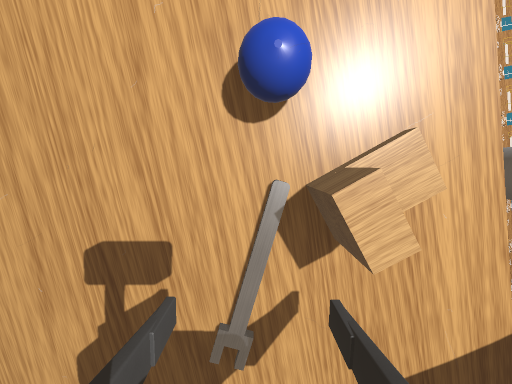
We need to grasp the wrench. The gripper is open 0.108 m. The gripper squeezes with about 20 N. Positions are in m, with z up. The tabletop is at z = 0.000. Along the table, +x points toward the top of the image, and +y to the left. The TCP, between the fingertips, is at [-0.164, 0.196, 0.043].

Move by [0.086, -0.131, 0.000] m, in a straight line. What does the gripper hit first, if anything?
The stepped block

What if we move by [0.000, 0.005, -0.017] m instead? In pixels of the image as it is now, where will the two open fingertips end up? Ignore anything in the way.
[177, 296] and [315, 298]

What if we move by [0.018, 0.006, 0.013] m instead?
[158, 296] and [326, 299]

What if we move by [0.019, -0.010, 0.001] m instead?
[189, 285] and [345, 288]

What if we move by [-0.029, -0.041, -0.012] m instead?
[236, 334] and [375, 337]

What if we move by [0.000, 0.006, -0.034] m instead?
[183, 284] and [309, 286]

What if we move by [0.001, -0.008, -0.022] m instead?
[195, 291] and [329, 294]

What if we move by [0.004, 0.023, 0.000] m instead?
[143, 305] and [296, 307]
